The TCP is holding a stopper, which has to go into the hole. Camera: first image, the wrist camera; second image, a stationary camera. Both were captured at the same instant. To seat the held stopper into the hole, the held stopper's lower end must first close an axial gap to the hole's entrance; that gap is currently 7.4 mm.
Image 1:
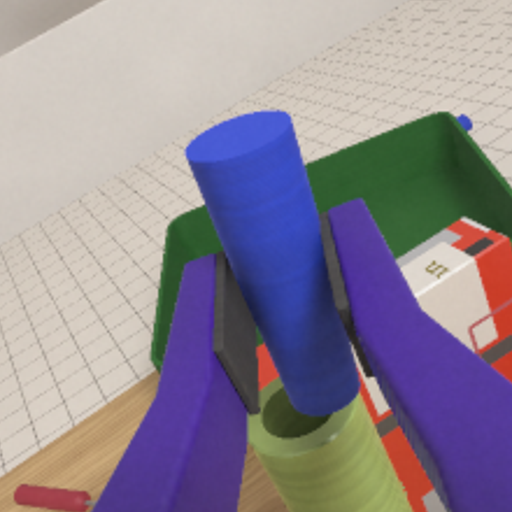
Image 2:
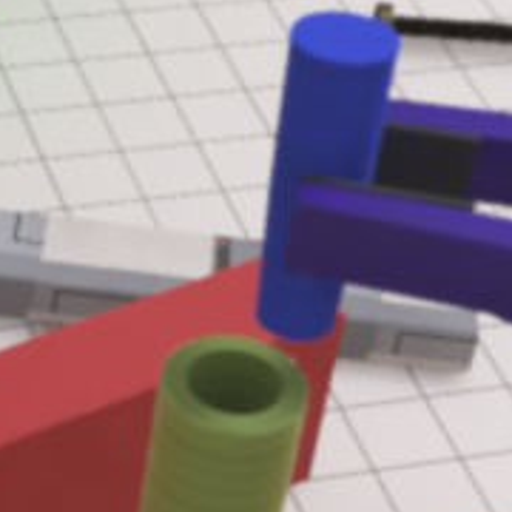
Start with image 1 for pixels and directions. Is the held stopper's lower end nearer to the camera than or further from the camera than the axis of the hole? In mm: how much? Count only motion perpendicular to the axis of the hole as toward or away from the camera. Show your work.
Image 1: lower end at [324, 389], hole at [299, 407]
Image 2: lower end at [294, 317], hole at [234, 381]
Let g be the gap along the axis, d the offset away from image 1's camera, and s the offset to the right in image 1
s ≈ 4.8 mm
In image 1 it looks 0.6 mm out along the axis: 0.76 g + 0.65 d - 0.02 s = 0.6
In image 2 it looks 6.3 mm across the axis (right is positive): -0.98 d - 0.22 s = 6.3
Solving: g = 7.3 mm, d = -7.5 mm
Final answer: 7.5 mm nearer
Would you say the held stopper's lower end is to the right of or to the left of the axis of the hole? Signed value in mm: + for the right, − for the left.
+4.8
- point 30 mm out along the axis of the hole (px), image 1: [225, 263]
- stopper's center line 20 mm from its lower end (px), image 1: [287, 281]
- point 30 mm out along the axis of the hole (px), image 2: [267, 203]
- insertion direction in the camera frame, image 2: [-0.06, 0.71, 0.70]
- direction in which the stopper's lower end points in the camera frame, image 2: [-0.06, 0.77, 0.63]
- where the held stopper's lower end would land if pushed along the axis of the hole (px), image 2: [286, 359]
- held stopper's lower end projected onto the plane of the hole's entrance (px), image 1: [340, 423]
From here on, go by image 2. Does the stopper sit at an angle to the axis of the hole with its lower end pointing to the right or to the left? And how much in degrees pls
1° right
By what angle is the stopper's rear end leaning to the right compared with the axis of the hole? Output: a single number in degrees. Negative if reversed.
-1
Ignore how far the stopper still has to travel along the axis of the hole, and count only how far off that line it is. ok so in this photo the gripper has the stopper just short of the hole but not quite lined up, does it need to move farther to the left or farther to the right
farther to the left
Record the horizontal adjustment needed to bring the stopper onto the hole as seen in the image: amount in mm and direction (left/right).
6.2 mm left
